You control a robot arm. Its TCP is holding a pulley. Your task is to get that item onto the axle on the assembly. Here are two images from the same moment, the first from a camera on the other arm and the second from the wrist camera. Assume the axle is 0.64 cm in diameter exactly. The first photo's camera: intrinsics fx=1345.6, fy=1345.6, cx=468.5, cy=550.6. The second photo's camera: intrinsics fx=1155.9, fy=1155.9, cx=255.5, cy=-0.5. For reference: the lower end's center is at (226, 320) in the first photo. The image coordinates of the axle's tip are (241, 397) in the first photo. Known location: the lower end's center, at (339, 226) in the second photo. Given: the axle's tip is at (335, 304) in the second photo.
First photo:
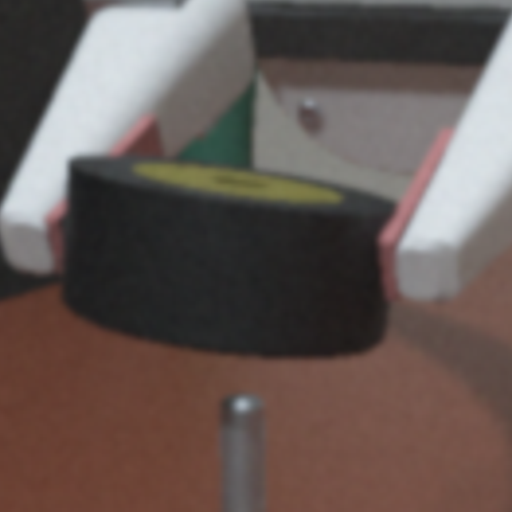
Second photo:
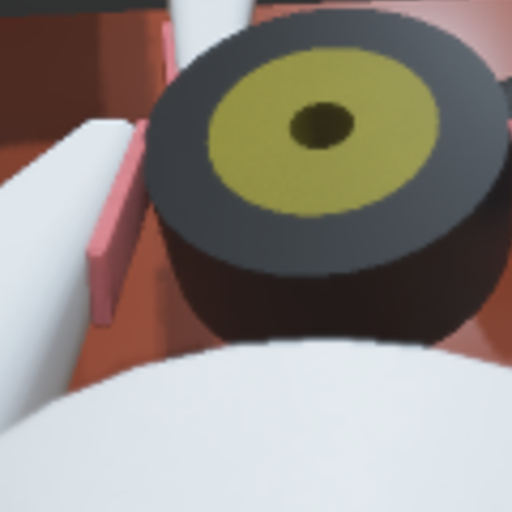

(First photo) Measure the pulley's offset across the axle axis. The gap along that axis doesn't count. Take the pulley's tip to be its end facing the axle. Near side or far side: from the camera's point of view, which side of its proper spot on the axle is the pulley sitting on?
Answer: Near side
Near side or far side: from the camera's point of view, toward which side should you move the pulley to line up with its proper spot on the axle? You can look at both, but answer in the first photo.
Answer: Far side
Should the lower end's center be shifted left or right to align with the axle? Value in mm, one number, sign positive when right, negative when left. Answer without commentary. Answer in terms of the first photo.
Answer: 2
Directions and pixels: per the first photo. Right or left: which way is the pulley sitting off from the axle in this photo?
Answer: left
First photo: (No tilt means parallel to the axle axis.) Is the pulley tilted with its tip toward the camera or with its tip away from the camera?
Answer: It's tilted 2° with its tip away from the camera.
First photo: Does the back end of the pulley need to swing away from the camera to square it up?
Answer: Yes
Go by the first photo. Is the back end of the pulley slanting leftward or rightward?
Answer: It slants rightward.
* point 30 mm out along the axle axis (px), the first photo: (237, 177)
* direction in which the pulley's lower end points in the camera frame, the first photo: [-0.15, 0.93, 0.34]
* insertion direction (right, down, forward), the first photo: [-0.04, 0.94, 0.33]
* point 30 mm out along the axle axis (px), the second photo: (335, 142)
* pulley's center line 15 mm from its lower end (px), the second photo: (325, 145)
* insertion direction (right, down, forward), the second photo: [0.04, 0.79, 0.61]
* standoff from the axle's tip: 11 mm
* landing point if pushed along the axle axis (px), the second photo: (339, 283)
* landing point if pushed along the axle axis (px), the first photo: (228, 402)
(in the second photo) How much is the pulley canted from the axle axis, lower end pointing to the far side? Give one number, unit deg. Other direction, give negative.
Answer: 1
